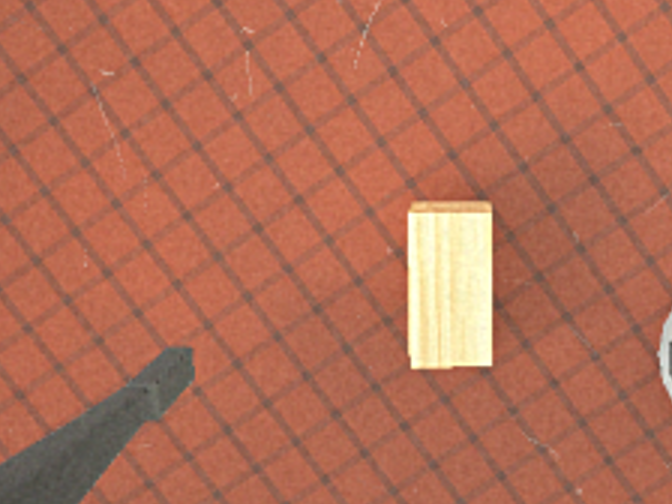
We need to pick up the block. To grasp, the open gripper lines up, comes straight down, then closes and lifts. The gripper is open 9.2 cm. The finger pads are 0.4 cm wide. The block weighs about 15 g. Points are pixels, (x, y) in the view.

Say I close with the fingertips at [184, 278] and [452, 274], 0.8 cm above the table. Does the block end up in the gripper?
No
